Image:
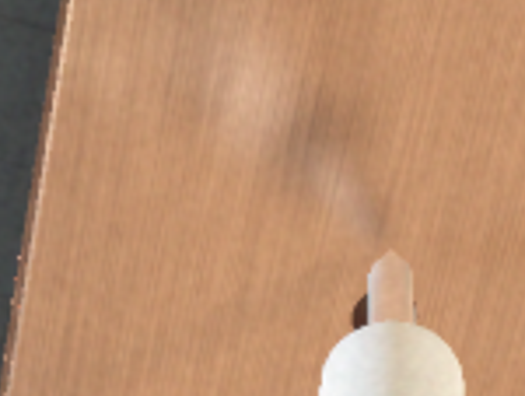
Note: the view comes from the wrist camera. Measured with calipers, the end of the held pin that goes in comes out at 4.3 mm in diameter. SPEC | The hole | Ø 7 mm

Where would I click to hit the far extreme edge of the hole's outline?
[394, 346]

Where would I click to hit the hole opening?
[384, 318]

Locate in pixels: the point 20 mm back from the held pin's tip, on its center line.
[391, 331]

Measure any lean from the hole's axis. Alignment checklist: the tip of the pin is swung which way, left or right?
right

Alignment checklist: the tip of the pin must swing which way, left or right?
left

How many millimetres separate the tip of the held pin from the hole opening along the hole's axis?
2 mm

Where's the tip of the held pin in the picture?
[391, 253]

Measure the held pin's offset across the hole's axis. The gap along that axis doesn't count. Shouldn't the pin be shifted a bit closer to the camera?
No

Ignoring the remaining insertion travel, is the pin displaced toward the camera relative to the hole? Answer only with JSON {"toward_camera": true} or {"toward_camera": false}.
{"toward_camera": true}

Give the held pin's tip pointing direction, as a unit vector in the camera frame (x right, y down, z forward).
[0.00, -0.50, 0.87]

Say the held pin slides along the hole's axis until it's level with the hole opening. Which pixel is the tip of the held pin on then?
[388, 246]

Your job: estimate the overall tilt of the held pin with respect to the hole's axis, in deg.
8
